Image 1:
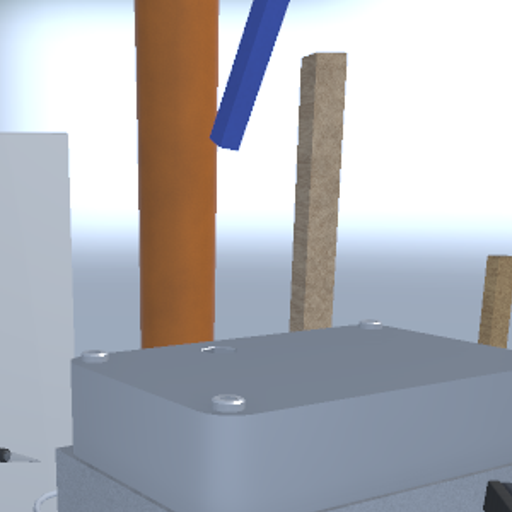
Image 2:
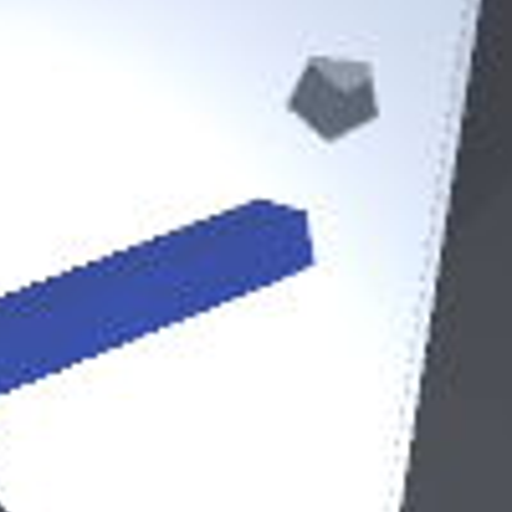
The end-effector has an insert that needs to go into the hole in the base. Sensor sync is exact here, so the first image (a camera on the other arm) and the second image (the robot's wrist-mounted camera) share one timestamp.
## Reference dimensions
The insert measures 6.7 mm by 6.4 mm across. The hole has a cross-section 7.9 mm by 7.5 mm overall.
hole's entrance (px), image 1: [219, 350]
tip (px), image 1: [225, 143]
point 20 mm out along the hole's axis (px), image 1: [221, 257]
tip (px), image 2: [278, 240]
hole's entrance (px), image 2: [334, 97]
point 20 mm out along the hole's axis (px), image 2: [313, 157]
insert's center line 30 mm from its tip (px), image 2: [25, 340]
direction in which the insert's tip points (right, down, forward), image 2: [0.73, -0.26, 0.63]
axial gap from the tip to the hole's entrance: 43 mm
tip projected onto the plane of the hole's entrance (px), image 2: [329, 97]
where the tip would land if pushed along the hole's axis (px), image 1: [221, 350]
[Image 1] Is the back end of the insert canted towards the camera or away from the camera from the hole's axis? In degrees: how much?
towards, 22 degrees
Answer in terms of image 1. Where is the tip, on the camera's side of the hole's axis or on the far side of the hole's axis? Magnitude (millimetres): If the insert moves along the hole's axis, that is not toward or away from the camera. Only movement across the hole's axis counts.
0 mm
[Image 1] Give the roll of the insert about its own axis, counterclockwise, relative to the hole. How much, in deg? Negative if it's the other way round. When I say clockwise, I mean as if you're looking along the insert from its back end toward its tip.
1
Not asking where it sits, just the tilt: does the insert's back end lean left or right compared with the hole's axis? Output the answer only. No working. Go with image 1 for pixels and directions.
right
